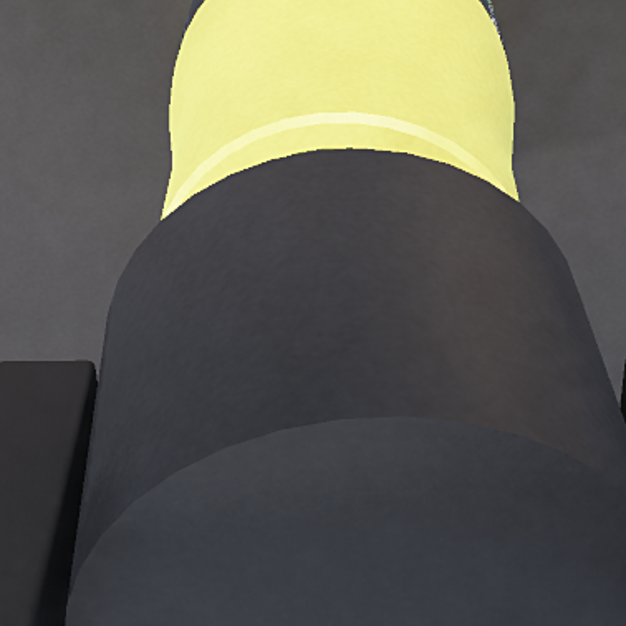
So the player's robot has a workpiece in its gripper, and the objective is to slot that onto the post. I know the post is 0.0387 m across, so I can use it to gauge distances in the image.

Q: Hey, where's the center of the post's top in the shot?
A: (341, 282)
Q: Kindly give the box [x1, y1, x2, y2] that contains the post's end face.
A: [162, 123, 524, 423]
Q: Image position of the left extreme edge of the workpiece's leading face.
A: (106, 356)
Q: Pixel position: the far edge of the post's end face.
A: (341, 423)
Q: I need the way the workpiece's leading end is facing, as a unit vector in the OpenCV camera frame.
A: [-0.01, -0.51, 0.86]
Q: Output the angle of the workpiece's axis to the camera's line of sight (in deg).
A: 40°
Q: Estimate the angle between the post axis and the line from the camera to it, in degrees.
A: 35°
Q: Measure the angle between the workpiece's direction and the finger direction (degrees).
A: 4°
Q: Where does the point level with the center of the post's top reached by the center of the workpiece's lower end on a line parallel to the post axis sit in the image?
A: (342, 254)
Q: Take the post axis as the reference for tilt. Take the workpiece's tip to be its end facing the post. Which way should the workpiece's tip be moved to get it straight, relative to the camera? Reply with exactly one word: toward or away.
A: away
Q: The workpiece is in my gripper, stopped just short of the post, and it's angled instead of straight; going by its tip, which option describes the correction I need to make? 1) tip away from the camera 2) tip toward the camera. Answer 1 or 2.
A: 1
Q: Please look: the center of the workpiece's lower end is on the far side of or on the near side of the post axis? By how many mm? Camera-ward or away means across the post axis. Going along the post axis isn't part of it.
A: Near side, 3.5 mm
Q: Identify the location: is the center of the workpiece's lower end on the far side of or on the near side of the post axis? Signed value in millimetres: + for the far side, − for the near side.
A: -3.5
